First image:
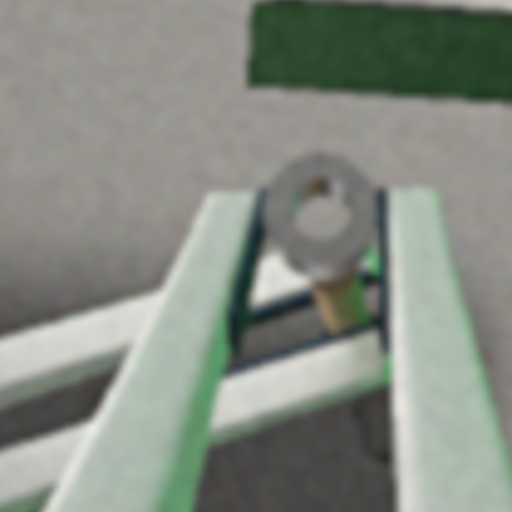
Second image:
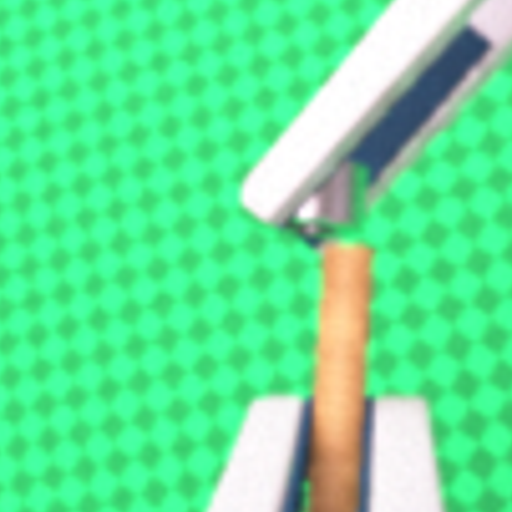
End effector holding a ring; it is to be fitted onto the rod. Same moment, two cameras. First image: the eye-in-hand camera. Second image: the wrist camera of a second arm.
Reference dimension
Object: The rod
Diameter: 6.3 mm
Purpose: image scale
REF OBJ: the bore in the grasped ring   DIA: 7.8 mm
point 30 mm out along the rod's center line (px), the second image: (362, 18)
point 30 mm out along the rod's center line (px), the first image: (309, 196)
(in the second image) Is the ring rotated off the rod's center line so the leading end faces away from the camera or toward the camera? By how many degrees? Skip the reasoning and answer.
toward, 2°
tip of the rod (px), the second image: (349, 248)
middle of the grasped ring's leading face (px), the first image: (323, 226)
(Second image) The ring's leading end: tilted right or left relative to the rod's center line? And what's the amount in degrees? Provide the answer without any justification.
left, 2°
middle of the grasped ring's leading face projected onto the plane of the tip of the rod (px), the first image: (324, 231)
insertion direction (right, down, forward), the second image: [-0.05, 0.99, -0.16]
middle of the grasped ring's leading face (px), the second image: (307, 228)
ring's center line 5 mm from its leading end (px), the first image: (321, 214)
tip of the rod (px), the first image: (333, 271)
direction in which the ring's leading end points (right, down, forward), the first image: [0.01, 0.47, 0.88]
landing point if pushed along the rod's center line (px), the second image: (306, 246)
